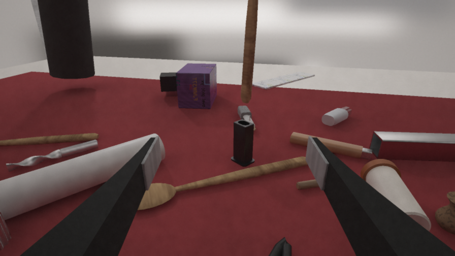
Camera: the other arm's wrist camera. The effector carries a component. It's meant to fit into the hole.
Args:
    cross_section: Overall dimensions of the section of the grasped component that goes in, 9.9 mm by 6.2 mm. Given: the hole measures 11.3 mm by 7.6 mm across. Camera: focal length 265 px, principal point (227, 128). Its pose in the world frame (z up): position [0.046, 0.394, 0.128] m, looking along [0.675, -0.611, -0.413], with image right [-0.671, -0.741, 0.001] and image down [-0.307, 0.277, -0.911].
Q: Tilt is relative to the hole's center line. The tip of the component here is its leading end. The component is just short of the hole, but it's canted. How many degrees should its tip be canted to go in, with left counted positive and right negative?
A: -2.5°

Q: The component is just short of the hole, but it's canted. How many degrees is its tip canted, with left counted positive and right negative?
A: +2.5°

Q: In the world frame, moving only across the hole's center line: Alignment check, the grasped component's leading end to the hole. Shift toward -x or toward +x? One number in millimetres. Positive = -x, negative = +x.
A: -4.5

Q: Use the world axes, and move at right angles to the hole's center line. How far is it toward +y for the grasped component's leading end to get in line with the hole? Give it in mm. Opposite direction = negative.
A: -3.3

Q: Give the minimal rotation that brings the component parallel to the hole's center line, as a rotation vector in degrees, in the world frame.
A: [-5, -1, 0]

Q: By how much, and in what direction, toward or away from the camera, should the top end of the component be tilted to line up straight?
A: 4.6° toward the camera

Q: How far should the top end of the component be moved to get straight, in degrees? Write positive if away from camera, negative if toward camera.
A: -4.6°

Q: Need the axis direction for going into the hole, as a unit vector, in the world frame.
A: [0.00, 0.00, -1.00]

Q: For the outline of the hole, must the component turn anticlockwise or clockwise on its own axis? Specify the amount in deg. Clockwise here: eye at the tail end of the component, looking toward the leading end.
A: Can't tell exactly from this view: probably between 1.0° anticlockwise and 39.0° anticlockwise. A closer look or another angle would help.

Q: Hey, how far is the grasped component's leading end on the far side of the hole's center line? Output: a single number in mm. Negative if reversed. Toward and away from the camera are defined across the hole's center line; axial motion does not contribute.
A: -5.5

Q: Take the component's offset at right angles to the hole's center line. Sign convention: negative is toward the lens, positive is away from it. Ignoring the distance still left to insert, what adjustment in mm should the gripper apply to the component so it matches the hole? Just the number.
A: 5.5

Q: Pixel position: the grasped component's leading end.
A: (245, 102)

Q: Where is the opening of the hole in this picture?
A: (243, 122)

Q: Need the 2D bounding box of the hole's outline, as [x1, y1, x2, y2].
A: [237, 120, 249, 125]

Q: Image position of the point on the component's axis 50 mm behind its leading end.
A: (250, 37)

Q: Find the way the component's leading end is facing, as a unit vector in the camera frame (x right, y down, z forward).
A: [-0.05, 0.94, 0.34]

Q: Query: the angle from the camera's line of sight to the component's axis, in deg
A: 75.8°

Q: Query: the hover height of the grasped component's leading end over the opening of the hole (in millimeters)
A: 20.4 mm

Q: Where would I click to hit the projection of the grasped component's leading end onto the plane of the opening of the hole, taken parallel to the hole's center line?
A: (244, 125)

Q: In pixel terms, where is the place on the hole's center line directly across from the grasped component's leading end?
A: (244, 100)

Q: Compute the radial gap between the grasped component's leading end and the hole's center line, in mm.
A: 5.6 mm
